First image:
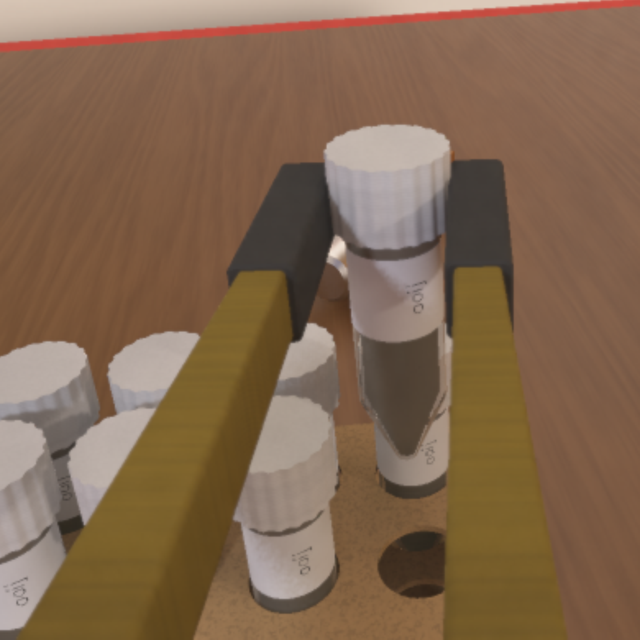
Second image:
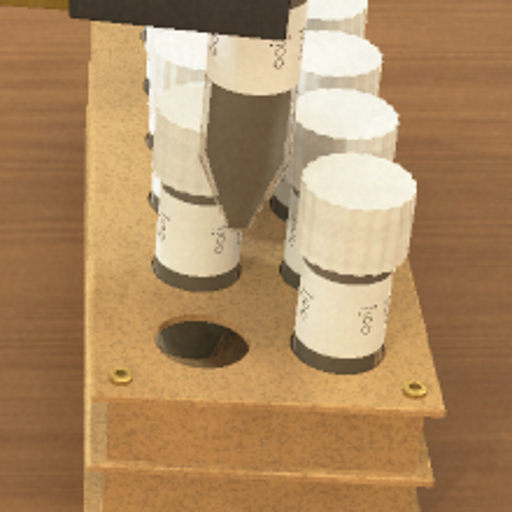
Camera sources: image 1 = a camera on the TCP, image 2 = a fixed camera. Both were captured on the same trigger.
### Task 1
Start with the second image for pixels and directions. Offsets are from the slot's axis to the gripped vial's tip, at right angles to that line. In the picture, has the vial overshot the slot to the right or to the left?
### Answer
It has overshot to the right.
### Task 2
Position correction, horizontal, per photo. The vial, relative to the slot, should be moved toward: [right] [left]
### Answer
Left
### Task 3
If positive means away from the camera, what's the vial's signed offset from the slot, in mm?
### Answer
+2.1 mm
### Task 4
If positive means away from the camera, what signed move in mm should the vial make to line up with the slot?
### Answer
-2.1 mm
